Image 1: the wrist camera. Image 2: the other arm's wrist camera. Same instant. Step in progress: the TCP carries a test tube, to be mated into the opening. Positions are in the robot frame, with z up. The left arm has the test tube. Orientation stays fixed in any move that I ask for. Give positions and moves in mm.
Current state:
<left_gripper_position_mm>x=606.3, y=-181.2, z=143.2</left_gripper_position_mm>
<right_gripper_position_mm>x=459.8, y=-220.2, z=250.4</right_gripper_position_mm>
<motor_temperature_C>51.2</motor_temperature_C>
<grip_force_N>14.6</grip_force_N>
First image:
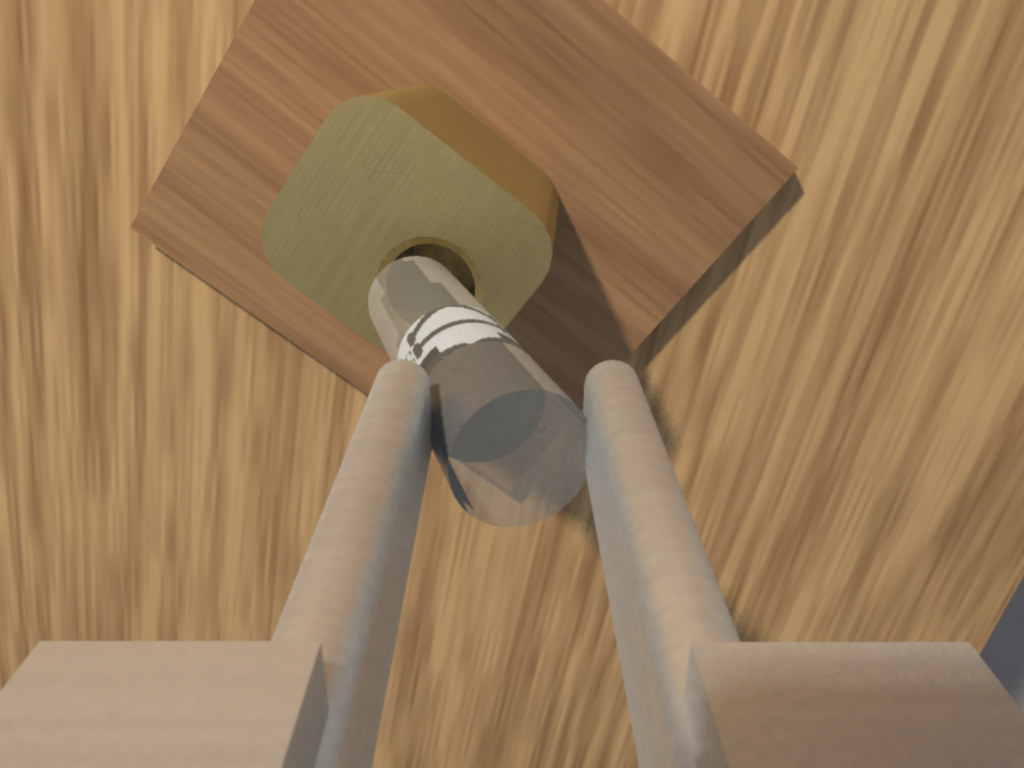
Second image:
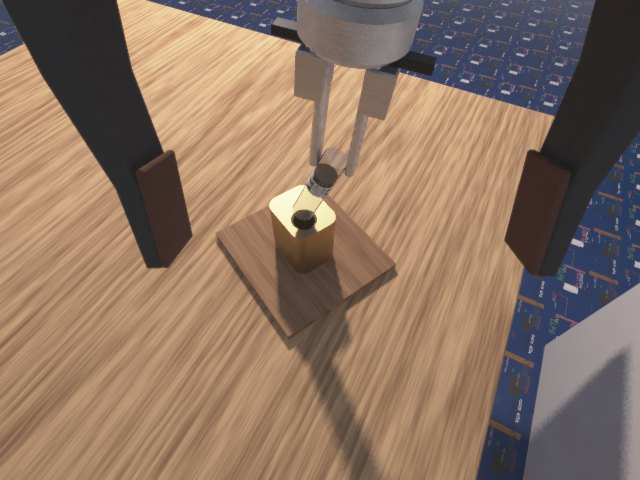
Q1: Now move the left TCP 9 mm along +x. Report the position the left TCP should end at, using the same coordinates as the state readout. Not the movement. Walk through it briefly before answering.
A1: Now at x=606.3, y=-181.2, z=143.2
Move by x=9.0, y=0.0, z=0.0
x: 606.3 + 9.0 = 615.3
y: -181.2 + 0.0 = -181.2
z: 143.2 + 0.0 = 143.2
Final answer: x=615.3, y=-181.2, z=143.2

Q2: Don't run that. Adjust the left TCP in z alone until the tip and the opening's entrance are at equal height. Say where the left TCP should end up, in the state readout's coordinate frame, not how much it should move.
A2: x=606.3, y=-181.2, z=132.9
